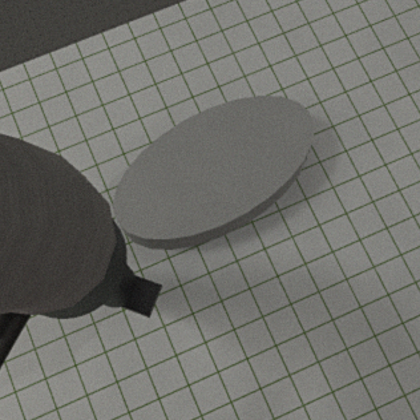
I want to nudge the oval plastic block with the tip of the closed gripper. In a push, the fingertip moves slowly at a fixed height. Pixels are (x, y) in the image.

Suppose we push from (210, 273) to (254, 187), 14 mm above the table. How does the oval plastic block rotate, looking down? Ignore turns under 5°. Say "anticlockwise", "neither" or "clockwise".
anticlockwise
